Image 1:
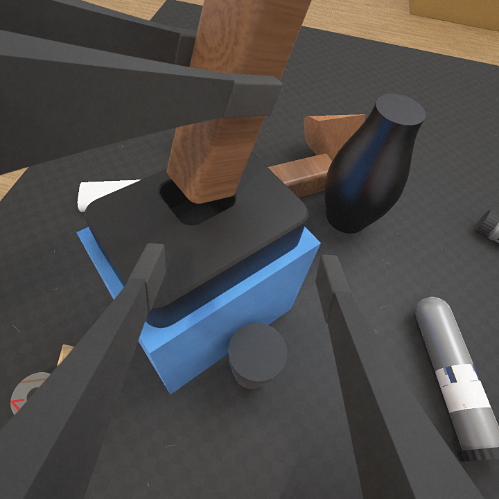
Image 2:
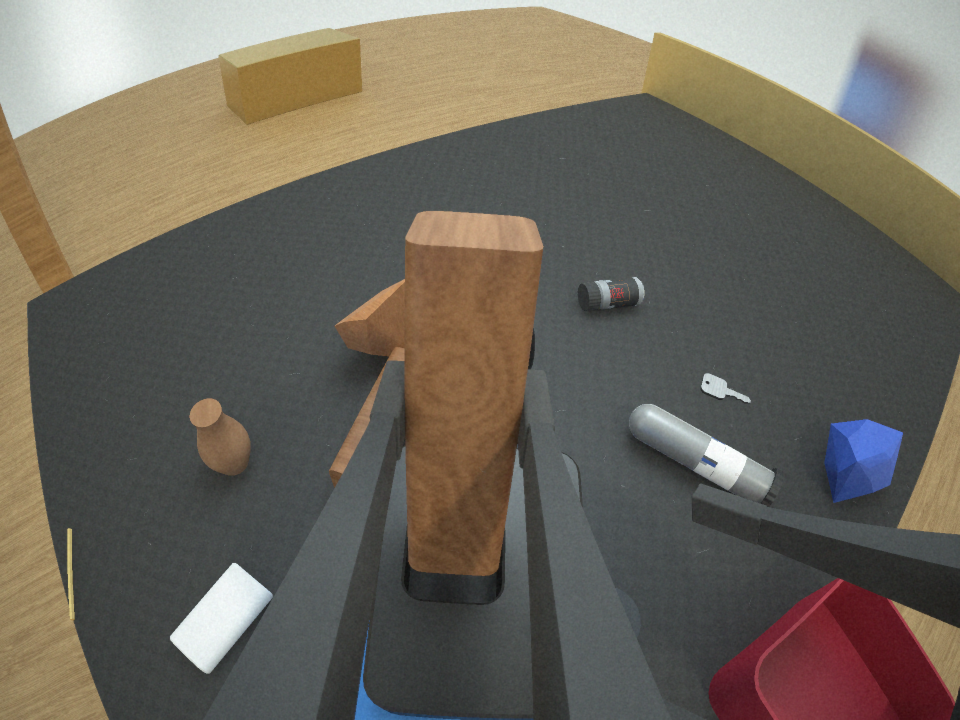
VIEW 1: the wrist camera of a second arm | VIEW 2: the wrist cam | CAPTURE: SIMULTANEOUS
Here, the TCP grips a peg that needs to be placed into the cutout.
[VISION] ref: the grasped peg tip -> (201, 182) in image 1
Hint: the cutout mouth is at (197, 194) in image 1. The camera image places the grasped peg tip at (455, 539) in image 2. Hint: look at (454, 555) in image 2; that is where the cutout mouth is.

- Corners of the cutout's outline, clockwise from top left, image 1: (154, 187), (206, 164), (240, 201), (187, 228)
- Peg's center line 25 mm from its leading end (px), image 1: (212, 144)
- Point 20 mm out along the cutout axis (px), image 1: (196, 169)
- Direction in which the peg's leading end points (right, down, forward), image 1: [-0.33, 0.66, 0.67]
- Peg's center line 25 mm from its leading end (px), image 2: (458, 491)
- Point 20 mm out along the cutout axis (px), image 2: (455, 535)
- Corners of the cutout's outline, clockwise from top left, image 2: (411, 509), (503, 515), (501, 603), (401, 596)
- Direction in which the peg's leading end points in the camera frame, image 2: [-0.07, 0.86, 0.51]
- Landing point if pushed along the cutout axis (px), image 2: (454, 547)
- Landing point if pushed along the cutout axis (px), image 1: (201, 191)
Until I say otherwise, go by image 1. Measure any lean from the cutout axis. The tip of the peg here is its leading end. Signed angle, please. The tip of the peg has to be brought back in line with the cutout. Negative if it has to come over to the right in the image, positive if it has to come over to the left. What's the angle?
-16°
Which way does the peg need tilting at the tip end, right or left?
Right
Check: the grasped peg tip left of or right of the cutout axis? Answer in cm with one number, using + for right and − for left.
0.25
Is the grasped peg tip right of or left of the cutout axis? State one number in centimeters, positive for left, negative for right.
-0.25
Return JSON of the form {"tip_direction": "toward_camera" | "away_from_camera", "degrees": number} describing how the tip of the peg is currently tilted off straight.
{"tip_direction": "toward_camera", "degrees": 10}
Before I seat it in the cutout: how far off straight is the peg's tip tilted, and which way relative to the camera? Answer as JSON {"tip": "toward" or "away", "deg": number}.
{"tip": "toward", "deg": 10}
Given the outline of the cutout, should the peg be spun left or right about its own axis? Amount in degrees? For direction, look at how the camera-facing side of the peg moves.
0°
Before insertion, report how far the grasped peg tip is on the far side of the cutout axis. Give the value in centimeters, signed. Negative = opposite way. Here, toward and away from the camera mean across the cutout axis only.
0.17
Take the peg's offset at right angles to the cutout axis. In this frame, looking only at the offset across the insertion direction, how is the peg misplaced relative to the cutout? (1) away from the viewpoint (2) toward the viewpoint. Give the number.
1
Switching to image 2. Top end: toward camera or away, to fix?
toward
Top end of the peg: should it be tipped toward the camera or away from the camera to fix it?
toward
